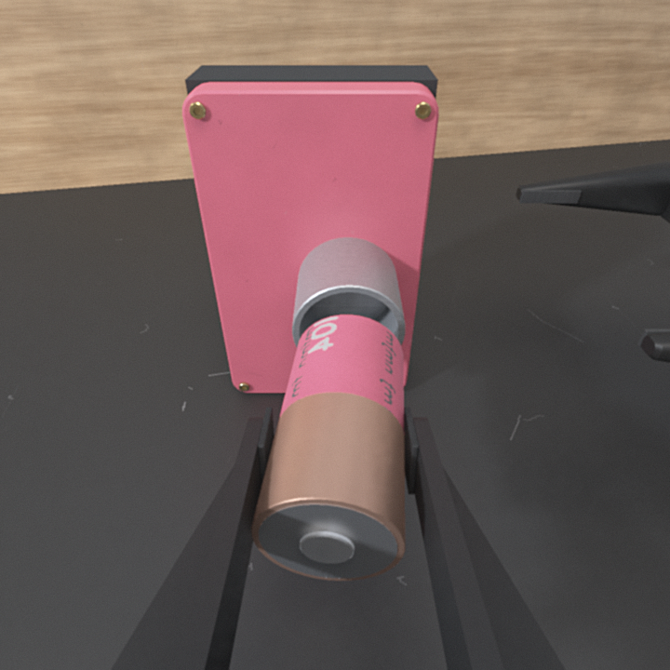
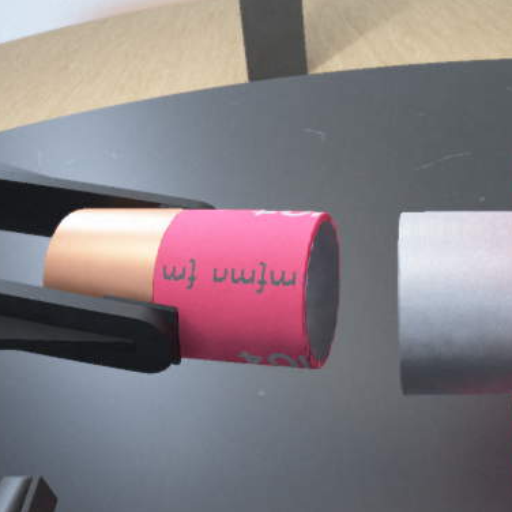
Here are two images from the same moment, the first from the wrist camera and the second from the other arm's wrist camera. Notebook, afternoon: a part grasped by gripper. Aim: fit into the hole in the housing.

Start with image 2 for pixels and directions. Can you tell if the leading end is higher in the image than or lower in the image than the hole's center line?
Higher
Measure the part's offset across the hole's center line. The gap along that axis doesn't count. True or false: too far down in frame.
False
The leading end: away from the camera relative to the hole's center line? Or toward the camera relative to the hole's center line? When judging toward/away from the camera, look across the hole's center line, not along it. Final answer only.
Toward
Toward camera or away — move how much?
2.2 mm away from the camera.
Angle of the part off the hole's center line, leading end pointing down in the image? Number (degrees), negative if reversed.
4
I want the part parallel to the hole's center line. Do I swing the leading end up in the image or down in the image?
Up
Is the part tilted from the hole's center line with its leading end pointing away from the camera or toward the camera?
Toward
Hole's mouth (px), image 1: [348, 333]
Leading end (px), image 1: [349, 357]
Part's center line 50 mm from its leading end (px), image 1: [332, 499]
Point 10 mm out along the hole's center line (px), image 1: [349, 352]
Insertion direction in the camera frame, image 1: [0.00, -0.62, 0.78]
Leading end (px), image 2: [324, 291]
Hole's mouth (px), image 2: [402, 303]
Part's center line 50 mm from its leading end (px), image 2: [120, 280]
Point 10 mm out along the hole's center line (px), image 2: [355, 304]
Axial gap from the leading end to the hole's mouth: 16.2 mm
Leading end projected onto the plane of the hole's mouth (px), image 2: [401, 290]
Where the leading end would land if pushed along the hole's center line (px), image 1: [348, 325]
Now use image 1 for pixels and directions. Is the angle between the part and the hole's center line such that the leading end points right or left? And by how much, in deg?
Right, 6°
